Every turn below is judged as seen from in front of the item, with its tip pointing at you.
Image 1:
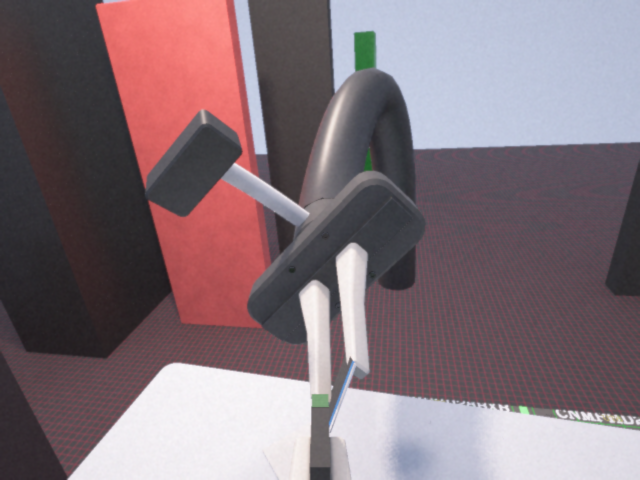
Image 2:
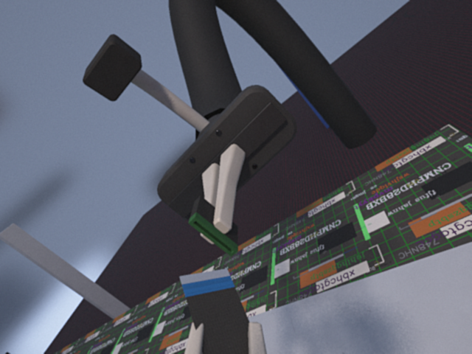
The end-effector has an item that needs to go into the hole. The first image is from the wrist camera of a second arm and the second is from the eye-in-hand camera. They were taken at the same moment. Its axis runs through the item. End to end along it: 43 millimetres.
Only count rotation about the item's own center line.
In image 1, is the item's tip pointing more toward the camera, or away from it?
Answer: Toward
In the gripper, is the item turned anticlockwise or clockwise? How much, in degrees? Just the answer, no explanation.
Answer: 25° anticlockwise
